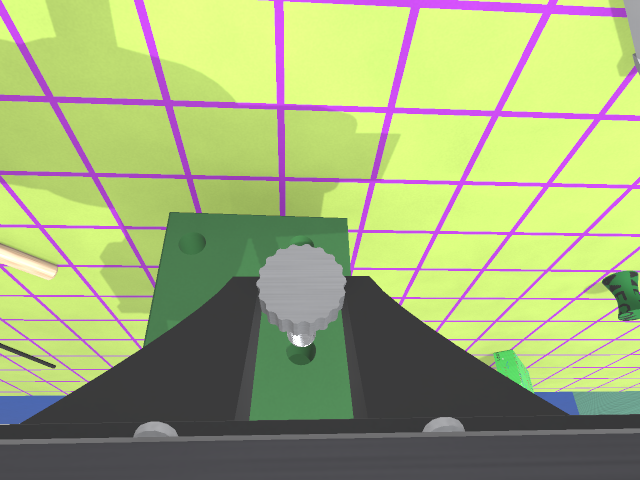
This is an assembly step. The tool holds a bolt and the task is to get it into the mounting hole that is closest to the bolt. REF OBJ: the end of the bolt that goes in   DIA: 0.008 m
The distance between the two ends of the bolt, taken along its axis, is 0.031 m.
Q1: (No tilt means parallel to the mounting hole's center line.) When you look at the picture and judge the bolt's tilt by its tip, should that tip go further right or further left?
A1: The tip should go further left.

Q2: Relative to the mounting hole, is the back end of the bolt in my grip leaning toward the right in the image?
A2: No

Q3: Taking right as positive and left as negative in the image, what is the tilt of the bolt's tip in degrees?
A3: 3°
